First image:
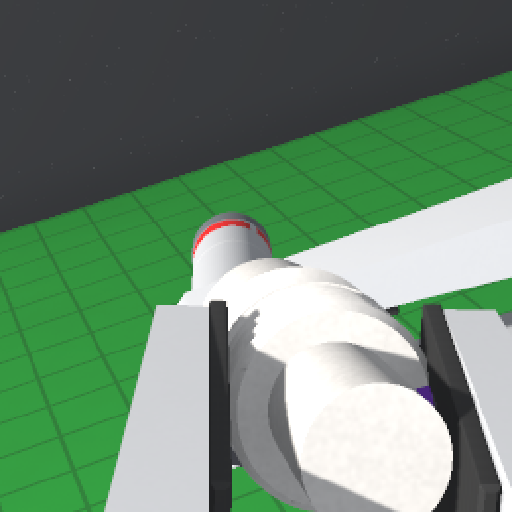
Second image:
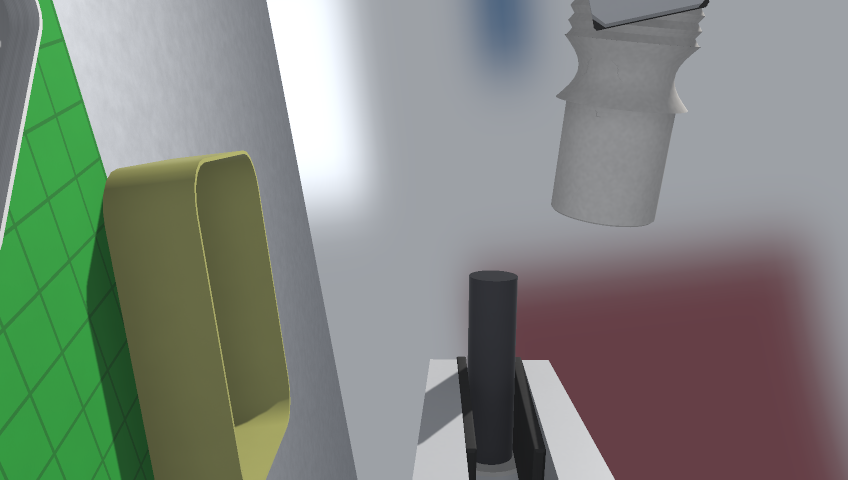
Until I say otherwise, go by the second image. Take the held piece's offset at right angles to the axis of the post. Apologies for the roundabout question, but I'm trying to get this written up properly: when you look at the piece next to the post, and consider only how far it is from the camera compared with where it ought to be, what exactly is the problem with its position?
It's too close to the camera

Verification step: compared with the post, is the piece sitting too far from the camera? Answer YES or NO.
NO

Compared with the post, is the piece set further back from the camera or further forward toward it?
Further forward

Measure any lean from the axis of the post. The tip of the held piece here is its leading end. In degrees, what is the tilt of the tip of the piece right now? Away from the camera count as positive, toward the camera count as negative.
+7°

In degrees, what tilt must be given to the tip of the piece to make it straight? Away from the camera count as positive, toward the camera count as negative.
-7°

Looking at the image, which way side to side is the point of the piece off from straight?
Left

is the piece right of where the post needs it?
yes
